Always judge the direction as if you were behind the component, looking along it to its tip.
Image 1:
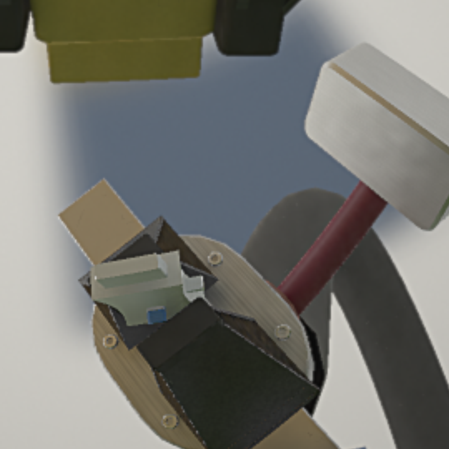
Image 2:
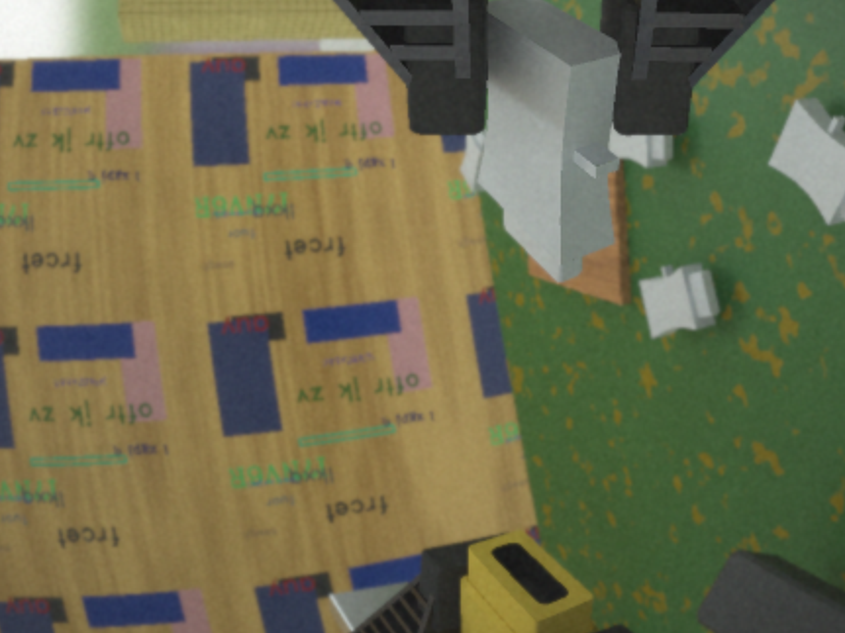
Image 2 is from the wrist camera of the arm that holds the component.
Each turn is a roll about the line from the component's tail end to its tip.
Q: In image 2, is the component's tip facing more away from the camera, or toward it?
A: away

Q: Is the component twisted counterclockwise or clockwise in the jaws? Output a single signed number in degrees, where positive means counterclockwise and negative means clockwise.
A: +30.6
